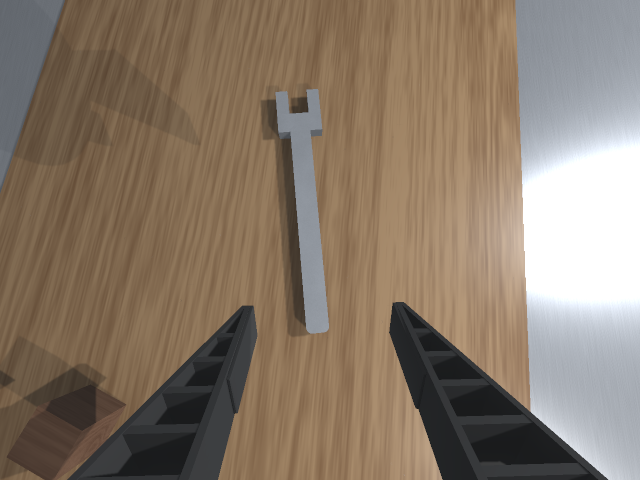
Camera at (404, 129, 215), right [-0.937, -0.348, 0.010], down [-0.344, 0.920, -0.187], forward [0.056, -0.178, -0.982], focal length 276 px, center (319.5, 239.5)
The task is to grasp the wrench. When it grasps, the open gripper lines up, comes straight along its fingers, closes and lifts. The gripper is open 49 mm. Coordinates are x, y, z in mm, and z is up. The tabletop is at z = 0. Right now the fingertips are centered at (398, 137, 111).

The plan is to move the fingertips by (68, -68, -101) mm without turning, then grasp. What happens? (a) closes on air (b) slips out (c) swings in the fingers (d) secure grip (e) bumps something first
e

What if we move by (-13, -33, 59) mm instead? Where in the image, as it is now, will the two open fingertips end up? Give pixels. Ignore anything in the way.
(327, 191) and (612, 187)

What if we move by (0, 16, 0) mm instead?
(238, 364) and (377, 361)
